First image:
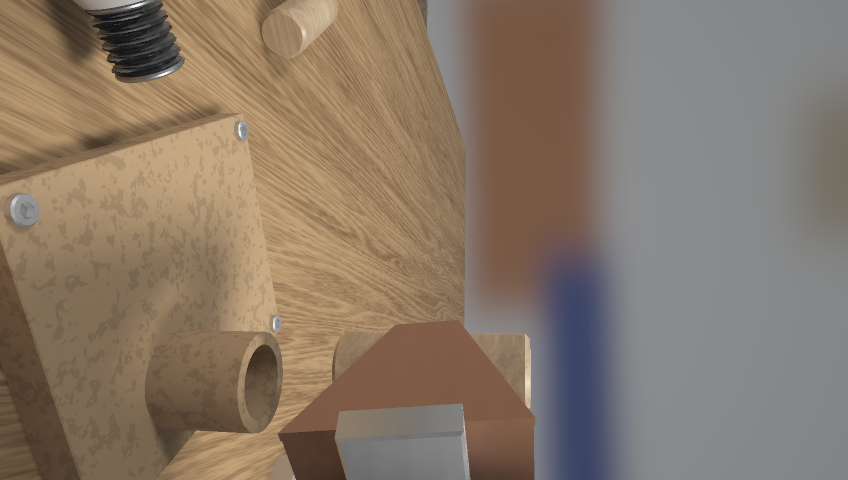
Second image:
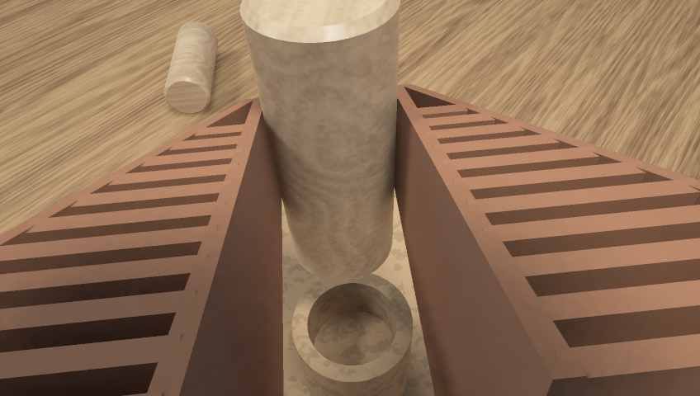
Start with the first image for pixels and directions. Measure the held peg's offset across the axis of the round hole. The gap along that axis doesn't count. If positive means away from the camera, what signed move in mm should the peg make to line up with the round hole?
-4.0 mm
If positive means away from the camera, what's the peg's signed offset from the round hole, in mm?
+4.0 mm
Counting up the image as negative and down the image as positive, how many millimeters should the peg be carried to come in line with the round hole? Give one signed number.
+4.8 mm
